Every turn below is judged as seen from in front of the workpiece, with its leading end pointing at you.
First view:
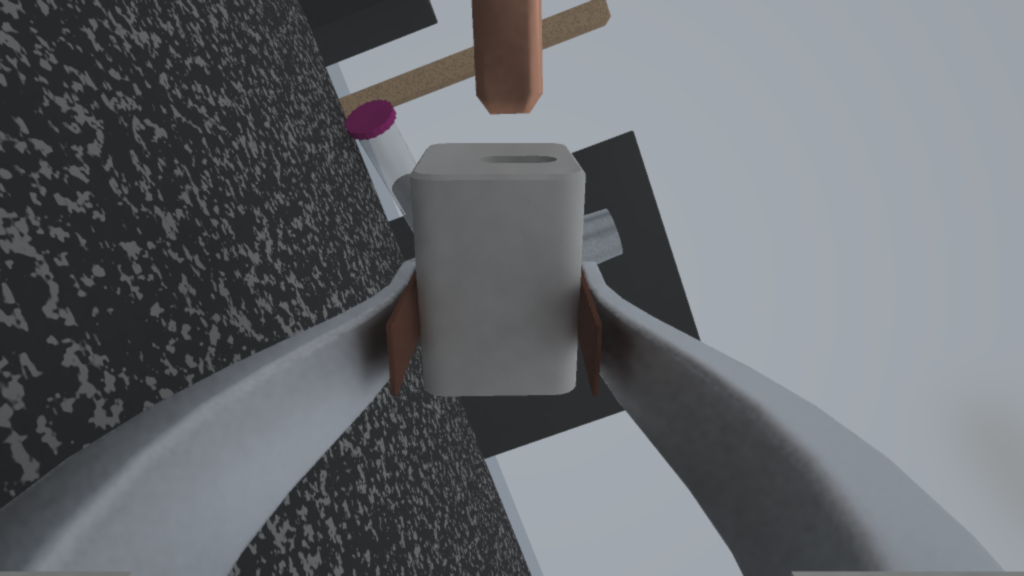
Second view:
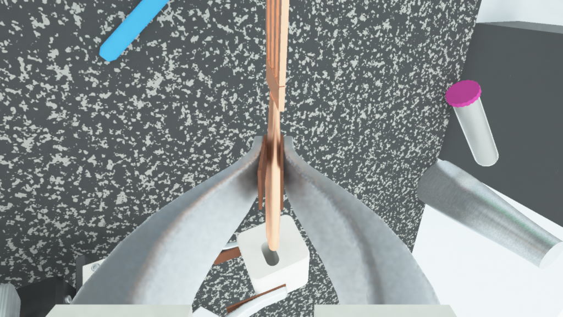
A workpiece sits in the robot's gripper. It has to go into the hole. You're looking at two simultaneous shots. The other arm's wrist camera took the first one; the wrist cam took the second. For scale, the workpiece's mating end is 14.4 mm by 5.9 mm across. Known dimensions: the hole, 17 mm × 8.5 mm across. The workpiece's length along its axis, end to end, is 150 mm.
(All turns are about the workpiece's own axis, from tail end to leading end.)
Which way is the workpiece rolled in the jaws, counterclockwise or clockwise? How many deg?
Clockwise, 15.0°
